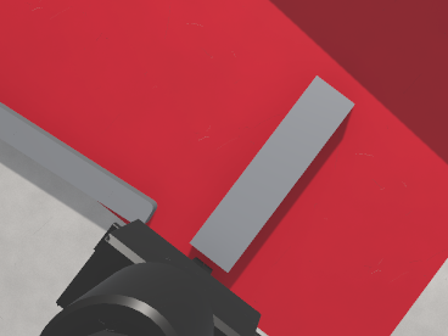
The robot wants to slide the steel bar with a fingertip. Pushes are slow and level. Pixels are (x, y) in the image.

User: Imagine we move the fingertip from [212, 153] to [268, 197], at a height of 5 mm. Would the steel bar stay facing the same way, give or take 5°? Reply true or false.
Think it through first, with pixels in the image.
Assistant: In the image, it goes mostly right.
The center of mass is at [273, 172].
The push's line passes below the center of mass.
Pushing right, below the center of mass, turns it counterclockwise.
Answer: false
